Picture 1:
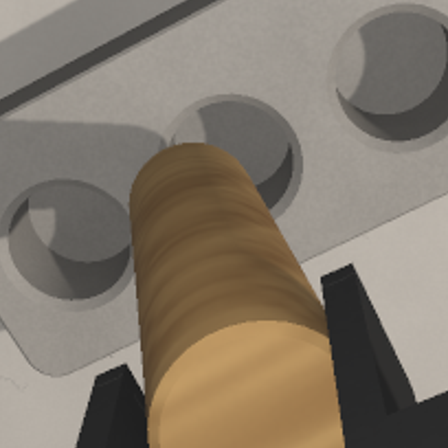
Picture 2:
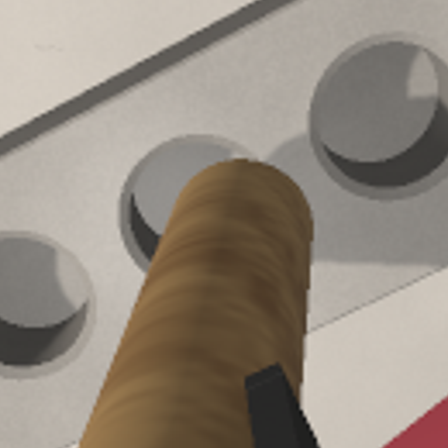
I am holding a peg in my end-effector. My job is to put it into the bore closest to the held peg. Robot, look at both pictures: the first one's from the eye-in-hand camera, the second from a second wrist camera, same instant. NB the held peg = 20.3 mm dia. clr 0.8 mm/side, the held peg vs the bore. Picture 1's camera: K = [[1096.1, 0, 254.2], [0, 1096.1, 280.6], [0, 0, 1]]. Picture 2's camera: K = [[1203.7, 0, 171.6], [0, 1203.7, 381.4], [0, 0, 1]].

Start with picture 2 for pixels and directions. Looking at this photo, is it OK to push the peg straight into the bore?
Not yet. Swing the peg's tail end 7° right and 4° up in the image, pivoting on its leading end. Move the peg 5.8 mm left and 2.1 mm down in the image. Then guide it straight in.
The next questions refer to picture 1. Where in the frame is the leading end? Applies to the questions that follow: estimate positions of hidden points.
(192, 203)
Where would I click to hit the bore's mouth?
(229, 166)
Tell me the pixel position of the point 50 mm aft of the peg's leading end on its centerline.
(223, 306)
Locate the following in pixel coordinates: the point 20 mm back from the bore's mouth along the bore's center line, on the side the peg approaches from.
(227, 203)
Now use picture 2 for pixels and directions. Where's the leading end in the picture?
(242, 226)
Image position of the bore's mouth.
(199, 215)
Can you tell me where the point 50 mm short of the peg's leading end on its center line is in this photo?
(206, 383)
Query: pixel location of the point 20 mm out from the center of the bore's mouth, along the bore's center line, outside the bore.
(202, 252)
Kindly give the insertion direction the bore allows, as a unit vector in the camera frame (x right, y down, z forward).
[0.00, -0.38, 0.92]
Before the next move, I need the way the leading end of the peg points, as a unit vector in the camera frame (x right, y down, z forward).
[0.13, -0.45, 0.88]
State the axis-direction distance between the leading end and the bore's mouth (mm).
14.0 mm
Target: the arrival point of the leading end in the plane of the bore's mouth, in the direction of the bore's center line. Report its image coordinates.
(237, 202)
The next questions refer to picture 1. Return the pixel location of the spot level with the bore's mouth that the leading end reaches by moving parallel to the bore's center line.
(196, 177)
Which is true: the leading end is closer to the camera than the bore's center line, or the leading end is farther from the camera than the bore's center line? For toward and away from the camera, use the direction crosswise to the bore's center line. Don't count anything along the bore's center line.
Farther
